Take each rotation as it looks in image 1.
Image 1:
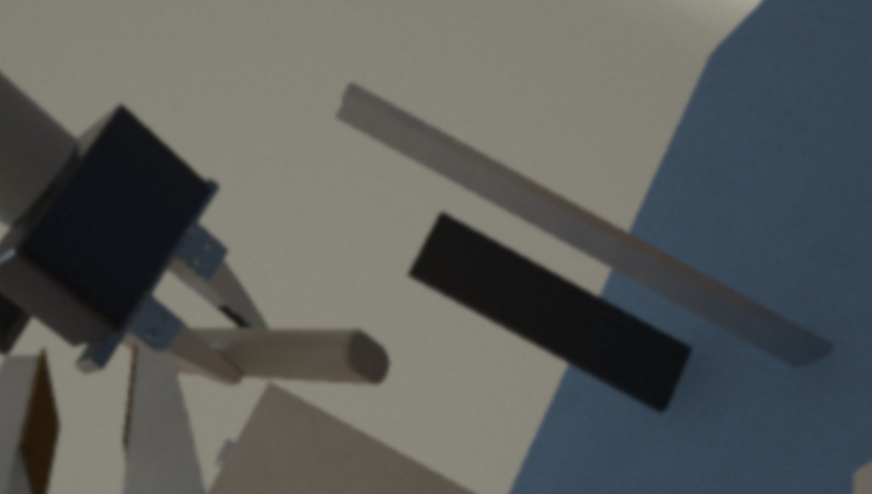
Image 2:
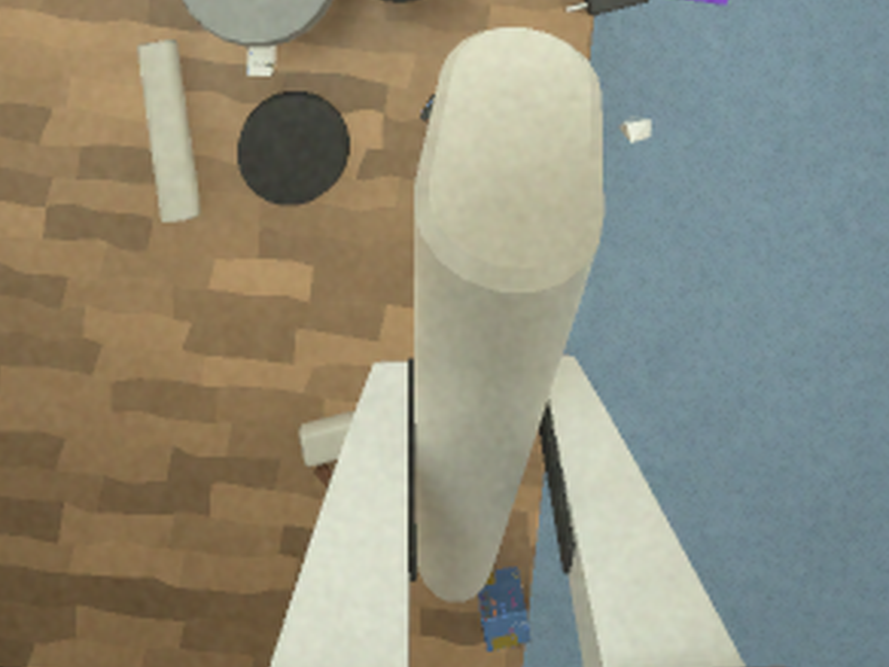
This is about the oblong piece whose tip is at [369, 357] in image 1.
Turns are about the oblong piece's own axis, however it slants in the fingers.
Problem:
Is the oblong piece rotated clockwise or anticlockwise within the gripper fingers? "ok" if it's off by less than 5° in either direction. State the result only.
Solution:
anticlockwise
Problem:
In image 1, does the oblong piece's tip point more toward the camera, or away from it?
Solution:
toward
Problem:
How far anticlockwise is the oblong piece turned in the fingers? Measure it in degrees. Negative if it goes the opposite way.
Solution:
+12
